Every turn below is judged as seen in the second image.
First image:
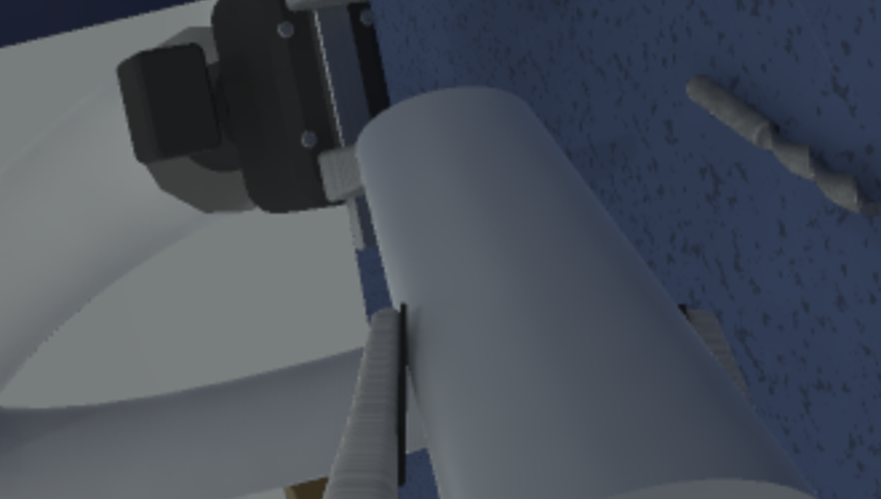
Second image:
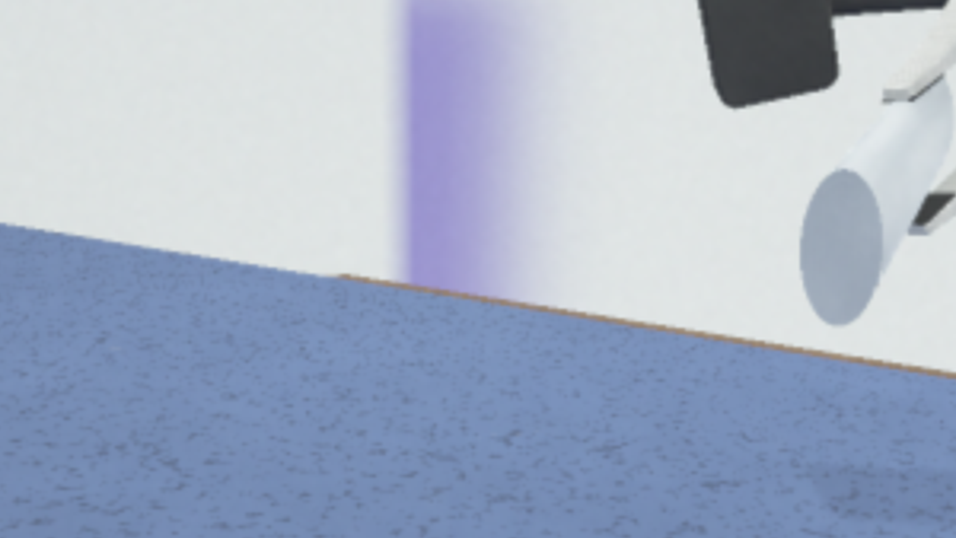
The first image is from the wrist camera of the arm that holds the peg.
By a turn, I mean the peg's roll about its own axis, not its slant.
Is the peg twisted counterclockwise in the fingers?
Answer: No
